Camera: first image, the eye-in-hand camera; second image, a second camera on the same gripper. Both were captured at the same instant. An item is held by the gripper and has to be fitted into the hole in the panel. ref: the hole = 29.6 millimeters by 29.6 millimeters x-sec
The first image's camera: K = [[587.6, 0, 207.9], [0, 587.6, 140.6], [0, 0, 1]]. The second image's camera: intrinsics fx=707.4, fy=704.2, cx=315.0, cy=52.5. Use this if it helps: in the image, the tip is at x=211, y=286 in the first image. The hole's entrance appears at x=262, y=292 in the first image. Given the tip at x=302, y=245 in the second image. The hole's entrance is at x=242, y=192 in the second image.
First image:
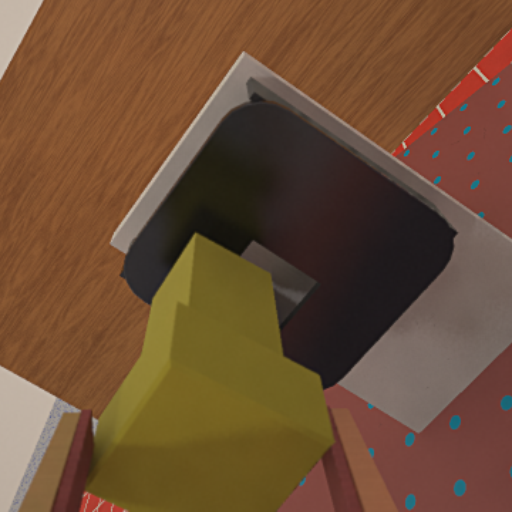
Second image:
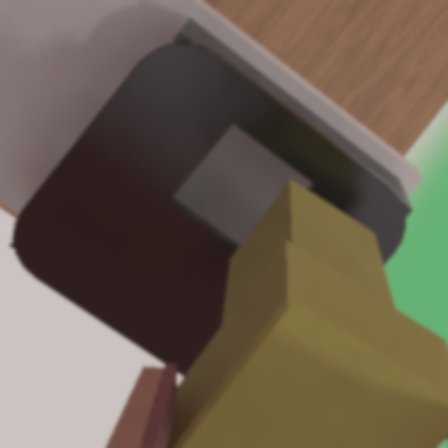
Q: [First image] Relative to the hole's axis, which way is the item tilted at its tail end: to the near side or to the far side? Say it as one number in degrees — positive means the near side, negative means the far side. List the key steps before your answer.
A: If it were straight, the item would be seen about 32° from end-on
It's seen about 31° from end-on
Its tail end leans 32 - 31 = 1° to the near side, so its tip points to the far side
Answer: 1
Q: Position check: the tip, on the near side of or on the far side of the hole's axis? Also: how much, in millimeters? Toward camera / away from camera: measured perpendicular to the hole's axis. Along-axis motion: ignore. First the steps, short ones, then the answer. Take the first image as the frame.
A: The first image: tip at x=211, y=286, hole at x=262, y=292
The second image: tip at x=302, y=245, hole at x=242, y=192
Let g be the gap along the axis, d the offset away from the first image's camera, and s the offset to the right in the first image
s ≈ -17.4 mm
In the first image it looks -3.7 mm out along the axis: 0.53 g + 0.84 d + 0.06 s = -3.7
In the second image it looks 12.6 mm out along the axis: 0.4 g - 0.91 d + 0.1 s = 12.6
Solving: g = 11.8 mm, d = -10.6 mm
Answer: near side, 10.6 mm
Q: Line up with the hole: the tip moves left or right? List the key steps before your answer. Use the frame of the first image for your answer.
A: Tip at x=211, y=286, hole at x=262, y=292
Gap along the axis ≈ 11.8 mm
Pushed straight in, it lands at x=211, y=268
Its miss has a component of 49.4 px left
Scale that way ≈ 2.84 px/mm
Offset = 49.4 / 2.84 = 17.4 mm
Answer: right
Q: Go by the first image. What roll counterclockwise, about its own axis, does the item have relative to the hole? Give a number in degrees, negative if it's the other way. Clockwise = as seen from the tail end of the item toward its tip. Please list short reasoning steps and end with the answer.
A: Across its tip, its midline runs from x=173, y=266 to x=247, y=305
Matched to the hole, that would run from x=175, y=264 to x=246, y=307
So it's rolled about 4° counterclockwise
Answer: 4
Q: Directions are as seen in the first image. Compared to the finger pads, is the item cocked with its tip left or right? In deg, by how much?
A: right, 2 degrees
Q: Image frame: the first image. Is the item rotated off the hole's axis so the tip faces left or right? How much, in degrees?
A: 0 degrees
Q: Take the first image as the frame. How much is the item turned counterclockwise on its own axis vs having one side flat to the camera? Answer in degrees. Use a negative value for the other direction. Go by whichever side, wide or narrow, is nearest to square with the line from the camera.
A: -29
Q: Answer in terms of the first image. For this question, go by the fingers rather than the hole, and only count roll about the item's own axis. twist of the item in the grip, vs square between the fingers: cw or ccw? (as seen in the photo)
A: cw
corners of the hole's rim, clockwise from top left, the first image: x=253, y=240, x=321, y=284, x=271, y=342, x=204, y=301
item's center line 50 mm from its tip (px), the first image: x=207, y=393
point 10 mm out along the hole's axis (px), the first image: x=264, y=309
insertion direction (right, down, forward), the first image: [0.02, -0.30, 0.95]
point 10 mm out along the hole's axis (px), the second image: x=240, y=207
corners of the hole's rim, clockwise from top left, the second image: x=233, y=124, x=314, y=184, x=250, y=258, x=169, y=200
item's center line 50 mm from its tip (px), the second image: x=310, y=359
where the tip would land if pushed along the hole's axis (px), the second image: x=301, y=226
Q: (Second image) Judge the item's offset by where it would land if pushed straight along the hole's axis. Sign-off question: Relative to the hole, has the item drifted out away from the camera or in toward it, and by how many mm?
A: Out away from the camera, 10.5 mm
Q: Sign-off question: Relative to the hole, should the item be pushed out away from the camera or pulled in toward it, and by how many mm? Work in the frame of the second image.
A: In toward the camera, 10.5 mm
